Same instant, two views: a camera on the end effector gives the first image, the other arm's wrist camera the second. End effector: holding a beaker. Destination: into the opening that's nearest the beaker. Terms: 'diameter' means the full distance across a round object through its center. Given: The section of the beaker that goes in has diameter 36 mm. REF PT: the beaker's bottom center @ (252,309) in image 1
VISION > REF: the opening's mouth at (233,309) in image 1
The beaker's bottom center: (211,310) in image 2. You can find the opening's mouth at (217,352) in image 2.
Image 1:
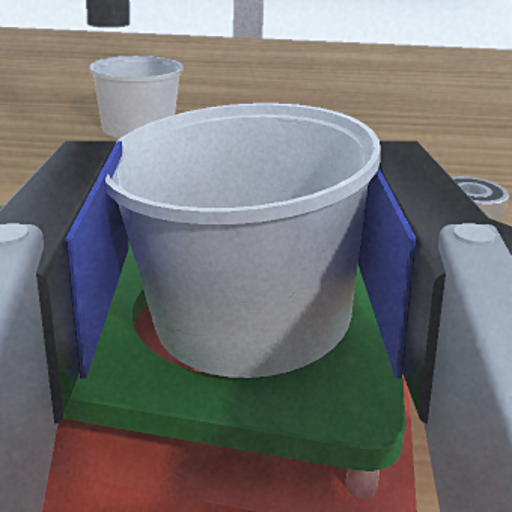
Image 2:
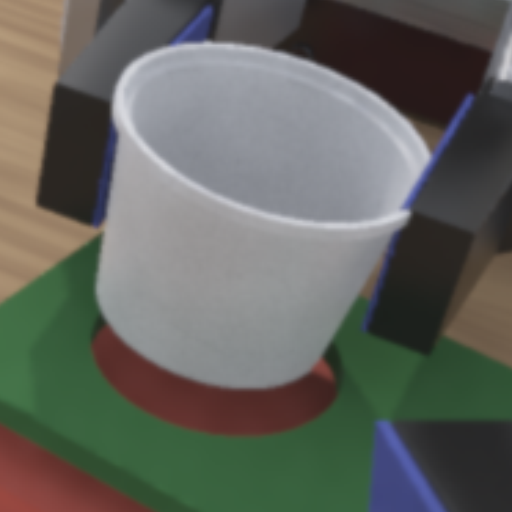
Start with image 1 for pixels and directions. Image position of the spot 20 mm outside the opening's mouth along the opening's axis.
(236,216)

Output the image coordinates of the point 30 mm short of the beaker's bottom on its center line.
(240,160)

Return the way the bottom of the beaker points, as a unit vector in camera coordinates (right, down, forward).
[0.08, 0.92, 0.38]

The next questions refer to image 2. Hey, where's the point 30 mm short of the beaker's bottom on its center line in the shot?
(270,144)

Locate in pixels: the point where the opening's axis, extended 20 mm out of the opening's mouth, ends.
(241,243)

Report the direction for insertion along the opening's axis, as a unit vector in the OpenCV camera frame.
[-0.09, 0.75, 0.66]

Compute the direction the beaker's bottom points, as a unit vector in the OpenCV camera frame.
[-0.20, 0.72, 0.66]

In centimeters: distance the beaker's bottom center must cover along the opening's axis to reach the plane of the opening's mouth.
0.34 cm

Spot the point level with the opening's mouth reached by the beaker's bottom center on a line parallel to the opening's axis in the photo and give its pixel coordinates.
(207,327)

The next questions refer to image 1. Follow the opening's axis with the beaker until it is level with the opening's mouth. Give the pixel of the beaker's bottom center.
(251,325)

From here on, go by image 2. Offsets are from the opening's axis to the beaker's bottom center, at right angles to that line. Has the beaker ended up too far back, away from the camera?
Yes

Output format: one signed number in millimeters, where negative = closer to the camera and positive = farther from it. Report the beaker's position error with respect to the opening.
5.7

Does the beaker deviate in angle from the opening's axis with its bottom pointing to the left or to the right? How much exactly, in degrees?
Left, 7°

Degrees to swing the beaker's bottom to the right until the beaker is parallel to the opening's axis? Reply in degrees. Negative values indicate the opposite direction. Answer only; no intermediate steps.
7
